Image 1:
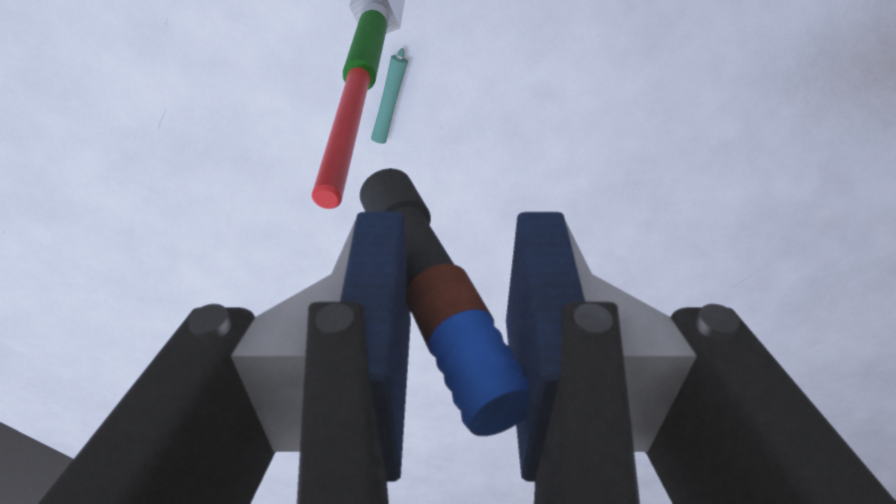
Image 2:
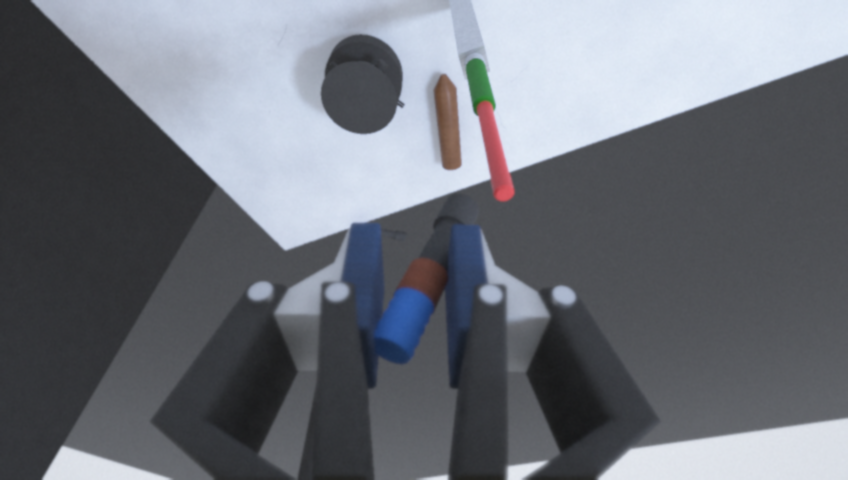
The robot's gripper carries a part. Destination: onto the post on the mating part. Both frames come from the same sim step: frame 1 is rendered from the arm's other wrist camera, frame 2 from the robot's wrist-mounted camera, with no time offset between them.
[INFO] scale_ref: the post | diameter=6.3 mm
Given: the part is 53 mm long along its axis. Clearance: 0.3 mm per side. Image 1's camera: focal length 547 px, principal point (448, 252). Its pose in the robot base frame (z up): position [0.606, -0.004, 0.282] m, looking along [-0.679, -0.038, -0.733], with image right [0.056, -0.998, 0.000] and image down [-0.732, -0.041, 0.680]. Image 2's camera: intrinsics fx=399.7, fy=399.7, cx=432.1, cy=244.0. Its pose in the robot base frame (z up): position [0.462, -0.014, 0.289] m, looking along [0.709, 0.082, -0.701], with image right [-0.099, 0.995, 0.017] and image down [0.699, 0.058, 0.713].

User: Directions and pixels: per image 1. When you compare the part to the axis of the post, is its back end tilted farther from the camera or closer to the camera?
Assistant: Closer
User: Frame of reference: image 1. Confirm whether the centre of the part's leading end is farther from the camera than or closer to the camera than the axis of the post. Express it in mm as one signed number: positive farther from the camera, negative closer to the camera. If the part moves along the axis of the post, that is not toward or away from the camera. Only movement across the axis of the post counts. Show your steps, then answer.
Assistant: Image 1: leading end at (385, 191), post at (326, 199)
Image 2: leading end at (462, 207), post at (504, 194)
Let g be the gap along the axis, d the offset away from image 1's camera, and s the offset to the right in image 1
s ≈ 11.2 mm
In image 1 it looks -4.8 mm out along the axis: 0.63 g + 0.77 d - 0.06 s = -4.8
In image 2 it looks 0.7 mm out along the axis: 0.64 g - 0.63 d - 0.44 s = 0.7
Solving: g = 1.9 mm, d = -7.0 mm
Final answer: -7.0
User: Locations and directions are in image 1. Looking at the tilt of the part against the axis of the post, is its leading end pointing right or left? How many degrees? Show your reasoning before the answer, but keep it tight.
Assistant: Leading end at (385, 191)
50 mm back along its center line: (492, 394)
If it were straight, that would be at (354, 418)
The difference has a component of 129.8 px right
At about 7.35 px/mm, that's 129.8 / 7.35 = 17.7 mm
Its back end leans asin(17.7 / 50) = 21° that way, so its leading end points left
Final answer: Left, 21°
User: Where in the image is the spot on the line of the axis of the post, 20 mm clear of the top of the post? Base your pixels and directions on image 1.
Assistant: (307, 267)
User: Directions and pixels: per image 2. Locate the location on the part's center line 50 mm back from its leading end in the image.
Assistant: (395, 339)
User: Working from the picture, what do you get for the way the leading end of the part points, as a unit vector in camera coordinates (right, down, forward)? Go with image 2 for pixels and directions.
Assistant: [0.35, -0.66, 0.66]
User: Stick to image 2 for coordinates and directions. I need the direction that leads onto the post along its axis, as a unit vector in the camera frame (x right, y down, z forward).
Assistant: [-0.02, -0.71, 0.70]
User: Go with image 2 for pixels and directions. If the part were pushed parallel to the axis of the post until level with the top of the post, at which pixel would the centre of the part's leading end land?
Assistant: (461, 203)
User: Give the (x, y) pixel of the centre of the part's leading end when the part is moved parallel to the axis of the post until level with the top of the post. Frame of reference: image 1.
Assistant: (386, 185)
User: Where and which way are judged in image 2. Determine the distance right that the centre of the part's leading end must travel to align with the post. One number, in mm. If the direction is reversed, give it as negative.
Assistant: +13.2
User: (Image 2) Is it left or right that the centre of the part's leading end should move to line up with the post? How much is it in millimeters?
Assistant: Right, 13.2 mm
